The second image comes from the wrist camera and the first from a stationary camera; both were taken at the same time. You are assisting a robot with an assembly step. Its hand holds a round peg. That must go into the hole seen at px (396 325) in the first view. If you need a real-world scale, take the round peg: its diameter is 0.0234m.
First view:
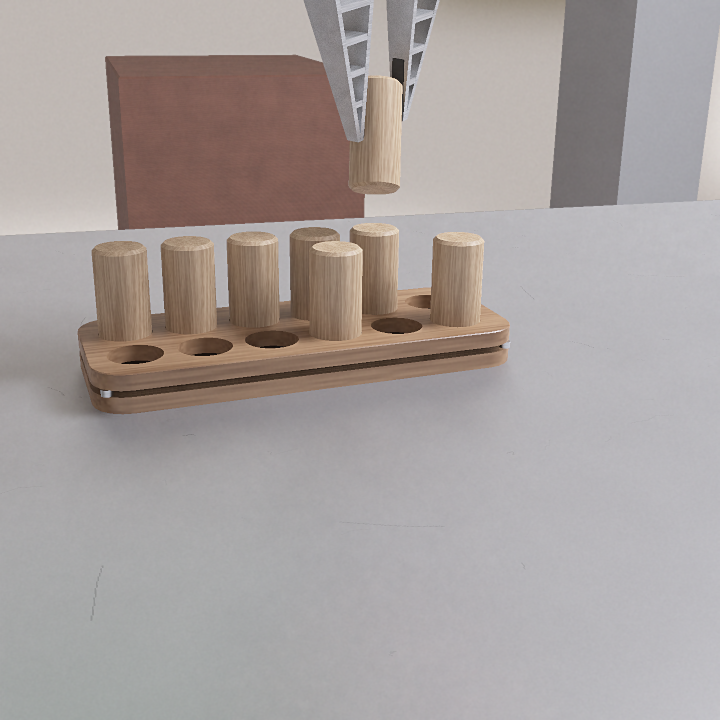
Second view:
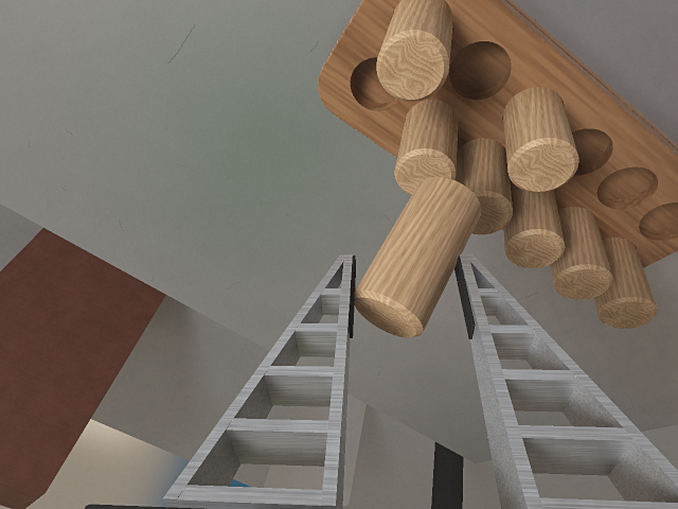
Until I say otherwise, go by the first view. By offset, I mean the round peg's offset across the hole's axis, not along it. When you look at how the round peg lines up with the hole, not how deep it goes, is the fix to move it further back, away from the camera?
No

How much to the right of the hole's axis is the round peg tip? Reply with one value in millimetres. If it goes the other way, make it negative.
-11

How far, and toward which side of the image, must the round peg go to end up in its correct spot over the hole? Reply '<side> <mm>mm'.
right 11mm

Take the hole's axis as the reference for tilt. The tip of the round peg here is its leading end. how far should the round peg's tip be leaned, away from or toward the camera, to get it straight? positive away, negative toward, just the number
+22°

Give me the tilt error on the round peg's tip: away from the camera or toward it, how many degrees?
Toward the camera, 22°
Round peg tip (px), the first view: (374, 190)
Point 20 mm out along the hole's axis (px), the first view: (397, 283)
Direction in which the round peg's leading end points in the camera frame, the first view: [-0.03, 1.00, -0.03]
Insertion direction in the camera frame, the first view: [-0.01, 0.94, 0.35]
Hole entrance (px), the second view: (479, 71)
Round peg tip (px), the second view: (449, 199)
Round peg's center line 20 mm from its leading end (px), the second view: (425, 243)
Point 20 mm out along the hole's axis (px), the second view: (480, 95)
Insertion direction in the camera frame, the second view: [0.20, -0.71, 0.68]
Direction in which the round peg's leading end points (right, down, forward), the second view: [0.49, -0.76, 0.42]
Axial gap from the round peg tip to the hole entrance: 59 mm
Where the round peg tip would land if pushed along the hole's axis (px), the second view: (454, 113)
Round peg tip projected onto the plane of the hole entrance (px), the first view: (372, 314)

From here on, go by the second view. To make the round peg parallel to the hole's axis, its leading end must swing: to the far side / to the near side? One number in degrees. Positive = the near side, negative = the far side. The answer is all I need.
-10
